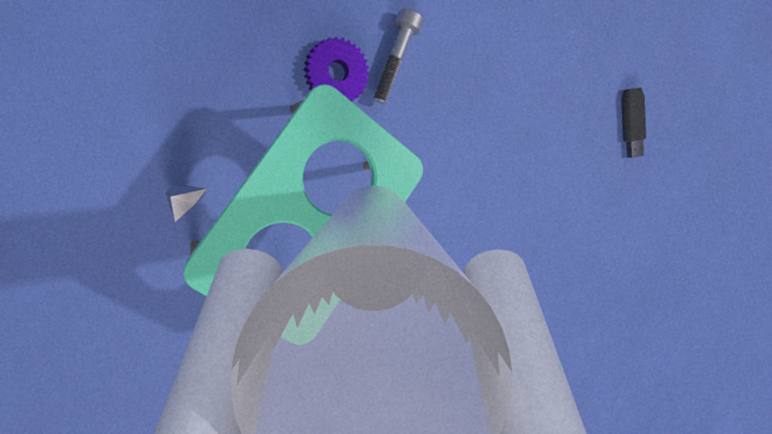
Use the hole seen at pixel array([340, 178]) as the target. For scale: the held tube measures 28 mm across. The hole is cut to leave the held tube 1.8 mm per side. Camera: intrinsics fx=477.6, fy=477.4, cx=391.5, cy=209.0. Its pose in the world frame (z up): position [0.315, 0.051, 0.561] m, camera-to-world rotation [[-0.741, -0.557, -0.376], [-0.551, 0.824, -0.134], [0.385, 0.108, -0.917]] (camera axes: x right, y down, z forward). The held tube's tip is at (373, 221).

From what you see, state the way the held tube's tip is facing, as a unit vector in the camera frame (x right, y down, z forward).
[-0.04, -0.09, 1.00]

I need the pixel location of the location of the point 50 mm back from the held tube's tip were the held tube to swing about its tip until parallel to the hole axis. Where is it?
(433, 243)

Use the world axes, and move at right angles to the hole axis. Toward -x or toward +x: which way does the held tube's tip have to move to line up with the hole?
+x

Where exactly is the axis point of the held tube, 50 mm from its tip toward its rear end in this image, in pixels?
(373, 241)

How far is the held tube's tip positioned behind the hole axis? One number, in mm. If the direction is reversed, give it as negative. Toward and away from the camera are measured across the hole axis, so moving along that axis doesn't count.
11

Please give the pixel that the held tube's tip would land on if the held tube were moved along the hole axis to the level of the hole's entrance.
(356, 214)

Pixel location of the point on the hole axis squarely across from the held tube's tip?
(356, 180)

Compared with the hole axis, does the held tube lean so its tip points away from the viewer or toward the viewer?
Away

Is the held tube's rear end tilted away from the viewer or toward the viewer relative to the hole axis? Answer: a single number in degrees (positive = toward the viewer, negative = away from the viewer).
20

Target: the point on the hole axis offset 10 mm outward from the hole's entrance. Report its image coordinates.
(347, 179)

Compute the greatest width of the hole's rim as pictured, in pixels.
74 px

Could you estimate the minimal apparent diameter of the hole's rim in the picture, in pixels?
71 px

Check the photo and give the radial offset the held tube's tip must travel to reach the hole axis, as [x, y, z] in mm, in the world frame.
[15.1, -8.6, 0.0]

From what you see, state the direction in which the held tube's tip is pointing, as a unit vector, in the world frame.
[-0.30, -0.19, -0.94]

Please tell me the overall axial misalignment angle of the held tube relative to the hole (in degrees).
21°
